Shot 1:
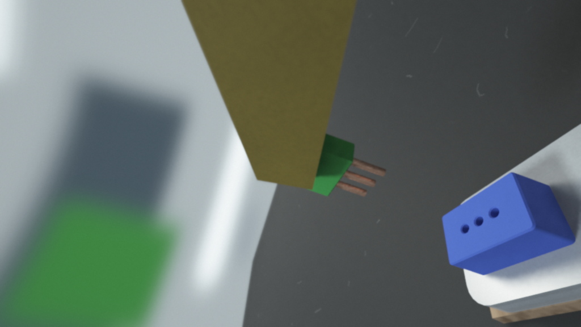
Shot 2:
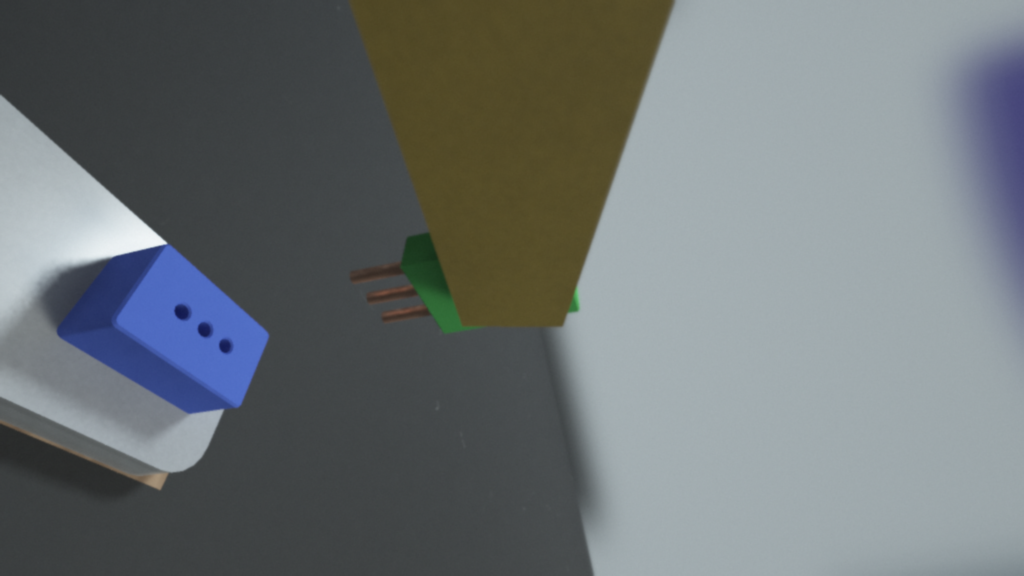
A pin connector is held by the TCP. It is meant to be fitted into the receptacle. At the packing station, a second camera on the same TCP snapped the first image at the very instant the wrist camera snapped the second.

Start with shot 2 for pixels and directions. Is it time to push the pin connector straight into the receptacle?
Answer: Yes. It's lined up and straight, so push it straight in.
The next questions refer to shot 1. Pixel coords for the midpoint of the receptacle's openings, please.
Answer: x=478, y=220
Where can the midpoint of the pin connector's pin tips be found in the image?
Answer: x=374, y=183
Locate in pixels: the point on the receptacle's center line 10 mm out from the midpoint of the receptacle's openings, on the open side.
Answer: x=445, y=209
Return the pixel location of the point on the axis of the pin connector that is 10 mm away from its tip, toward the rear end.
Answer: x=339, y=171
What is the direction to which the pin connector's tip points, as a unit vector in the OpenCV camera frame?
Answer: [0.94, 0.33, 0.07]
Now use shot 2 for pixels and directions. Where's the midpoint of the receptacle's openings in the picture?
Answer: x=205, y=329
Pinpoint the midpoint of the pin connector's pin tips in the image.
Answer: x=369, y=298
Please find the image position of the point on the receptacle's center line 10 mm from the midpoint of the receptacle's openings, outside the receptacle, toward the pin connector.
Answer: x=255, y=319
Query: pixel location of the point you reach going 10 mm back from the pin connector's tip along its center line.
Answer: x=428, y=287
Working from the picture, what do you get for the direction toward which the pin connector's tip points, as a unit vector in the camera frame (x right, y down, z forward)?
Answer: [-0.96, 0.17, 0.21]
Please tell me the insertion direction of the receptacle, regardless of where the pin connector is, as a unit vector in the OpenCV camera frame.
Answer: [-0.96, 0.17, 0.20]
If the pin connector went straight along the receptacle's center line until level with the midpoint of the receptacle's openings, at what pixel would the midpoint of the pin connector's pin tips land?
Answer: x=205, y=329
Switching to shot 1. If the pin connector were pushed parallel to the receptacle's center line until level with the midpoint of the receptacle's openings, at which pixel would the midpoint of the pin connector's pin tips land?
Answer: x=478, y=220
